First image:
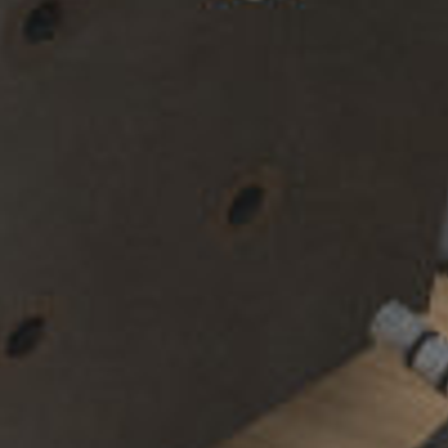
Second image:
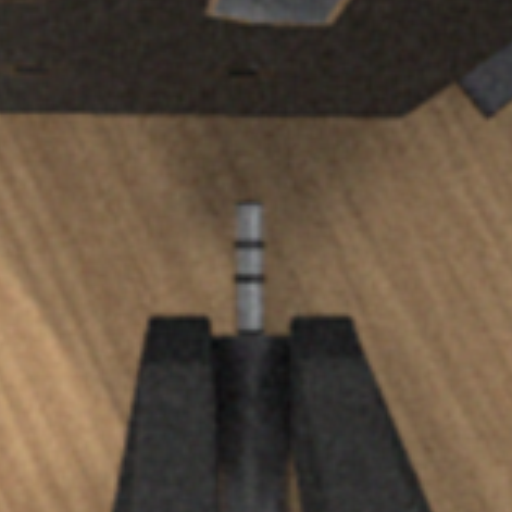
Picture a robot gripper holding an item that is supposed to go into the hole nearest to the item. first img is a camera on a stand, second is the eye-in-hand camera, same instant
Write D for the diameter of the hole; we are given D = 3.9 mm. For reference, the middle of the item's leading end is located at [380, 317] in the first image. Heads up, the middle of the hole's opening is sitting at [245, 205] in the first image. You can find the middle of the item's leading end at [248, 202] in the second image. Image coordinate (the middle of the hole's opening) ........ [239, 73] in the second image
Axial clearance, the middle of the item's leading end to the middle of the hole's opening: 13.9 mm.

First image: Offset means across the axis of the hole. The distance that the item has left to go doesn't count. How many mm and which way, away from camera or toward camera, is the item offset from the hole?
2.2 mm away from the camera.
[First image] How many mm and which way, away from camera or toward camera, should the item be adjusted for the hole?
2.2 mm toward the camera.
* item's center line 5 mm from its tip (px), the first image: [427, 353]
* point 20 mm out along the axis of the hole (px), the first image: [431, 349]
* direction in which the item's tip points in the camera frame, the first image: [-0.67, -0.56, 0.49]
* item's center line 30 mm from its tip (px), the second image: [251, 491]
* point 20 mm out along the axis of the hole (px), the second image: [241, 258]
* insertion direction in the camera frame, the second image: [0.00, -0.98, 0.19]
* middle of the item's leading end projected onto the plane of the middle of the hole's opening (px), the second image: [247, 77]
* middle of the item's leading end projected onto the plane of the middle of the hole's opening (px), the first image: [253, 218]
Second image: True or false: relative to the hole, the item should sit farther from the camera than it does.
False
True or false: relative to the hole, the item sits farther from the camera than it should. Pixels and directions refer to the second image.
True
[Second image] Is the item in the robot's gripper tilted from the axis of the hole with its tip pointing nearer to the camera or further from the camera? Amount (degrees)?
0.0°
